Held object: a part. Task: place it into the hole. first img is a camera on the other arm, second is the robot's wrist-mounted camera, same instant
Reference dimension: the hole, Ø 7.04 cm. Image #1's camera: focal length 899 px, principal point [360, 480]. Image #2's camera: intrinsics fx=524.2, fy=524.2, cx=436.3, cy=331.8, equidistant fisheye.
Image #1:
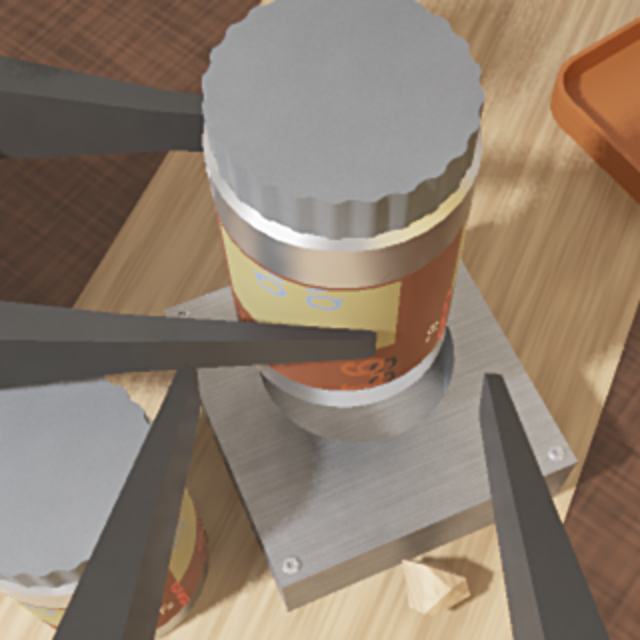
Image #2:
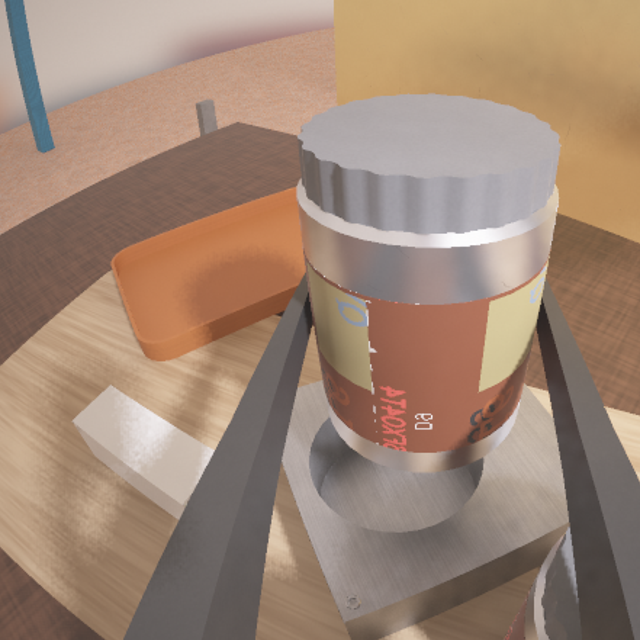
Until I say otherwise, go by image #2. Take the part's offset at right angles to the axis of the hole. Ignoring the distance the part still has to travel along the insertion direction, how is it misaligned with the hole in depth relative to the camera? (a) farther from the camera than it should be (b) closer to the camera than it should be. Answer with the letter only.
b

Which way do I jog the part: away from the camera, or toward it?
away

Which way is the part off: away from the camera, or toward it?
toward

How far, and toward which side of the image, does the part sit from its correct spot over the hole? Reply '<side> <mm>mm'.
right 10.1mm

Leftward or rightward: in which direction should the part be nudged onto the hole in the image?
Leftward

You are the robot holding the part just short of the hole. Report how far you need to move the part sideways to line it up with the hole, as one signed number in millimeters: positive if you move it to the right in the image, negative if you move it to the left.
-10.1 mm
